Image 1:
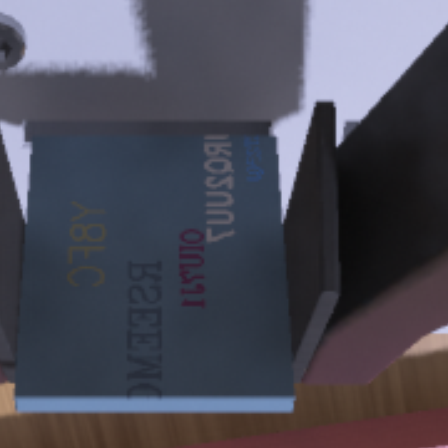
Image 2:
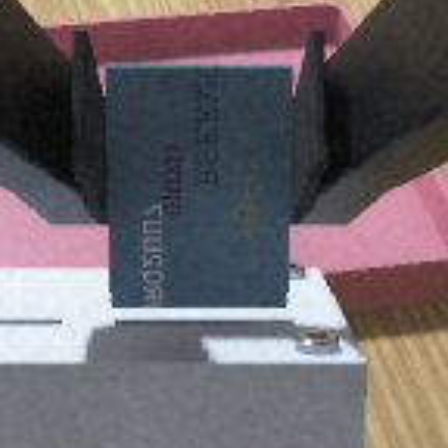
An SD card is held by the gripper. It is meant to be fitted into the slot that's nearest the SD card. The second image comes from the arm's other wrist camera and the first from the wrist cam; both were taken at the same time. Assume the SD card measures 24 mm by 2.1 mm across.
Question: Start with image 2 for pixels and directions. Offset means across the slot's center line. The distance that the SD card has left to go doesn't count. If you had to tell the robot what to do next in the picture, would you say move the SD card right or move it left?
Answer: I'd say move it right.
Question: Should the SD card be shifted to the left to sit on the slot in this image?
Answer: No
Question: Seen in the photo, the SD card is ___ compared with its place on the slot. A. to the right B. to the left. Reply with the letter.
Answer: B
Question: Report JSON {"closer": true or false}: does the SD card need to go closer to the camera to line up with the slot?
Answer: {"closer": false}
